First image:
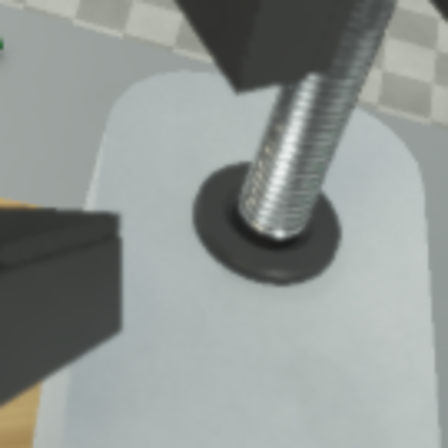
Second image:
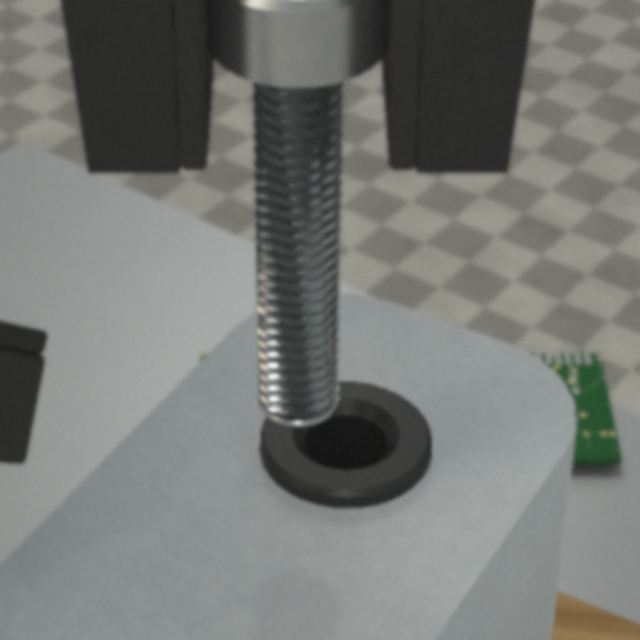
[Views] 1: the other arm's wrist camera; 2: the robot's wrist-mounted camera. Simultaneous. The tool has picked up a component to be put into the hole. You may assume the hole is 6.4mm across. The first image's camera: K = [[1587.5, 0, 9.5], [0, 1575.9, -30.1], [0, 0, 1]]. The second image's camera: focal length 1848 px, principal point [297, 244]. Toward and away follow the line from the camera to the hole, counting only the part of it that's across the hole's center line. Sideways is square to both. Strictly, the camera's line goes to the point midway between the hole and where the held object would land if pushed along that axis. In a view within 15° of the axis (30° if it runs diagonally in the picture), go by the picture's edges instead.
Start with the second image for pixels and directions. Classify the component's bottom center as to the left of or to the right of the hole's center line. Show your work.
Bottom at [297, 401], hole at [346, 433]
Gap along the axis ≈ 6.6 mm
Pushed straight in, it lands at [297, 469]
Its miss has a component of 47.8 px left
Scale that way ≈ 13.28 px/mm
Offset = 47.8 / 13.28 = 3.6 mm
Answer: Left

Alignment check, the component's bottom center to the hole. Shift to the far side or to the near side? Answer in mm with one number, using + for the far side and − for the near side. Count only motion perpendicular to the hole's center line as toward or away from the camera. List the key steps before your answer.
The second image: bottom at [297, 401], hole at [346, 433]
The first image: bottom at [273, 210], hole at [269, 214]
Let g be the gap along the axis, d the offset away from the second image's camera, and s the offset to the right in the second image
s ≈ -3.6 mm
In the second image it looks 2.2 mm out along the axis: 0.75 g + 0.66 d + 0.01 s = 2.2
In the first image it looks 0.2 mm across the axis (right is positive): -0.69 d + 0.73 s = 0.2
Solving: g = 6.6 mm, d = -4.1 mm
Answer: 4.1
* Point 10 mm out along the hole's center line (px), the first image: [298, 139]
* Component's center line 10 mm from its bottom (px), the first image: [304, 129]
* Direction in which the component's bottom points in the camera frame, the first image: [-0.13, 0.74, 0.66]
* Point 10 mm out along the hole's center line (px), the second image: [348, 329]
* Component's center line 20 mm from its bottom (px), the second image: [297, 170]
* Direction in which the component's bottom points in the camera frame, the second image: [0.00, 0.81, 0.58]
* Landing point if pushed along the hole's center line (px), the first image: [254, 258]
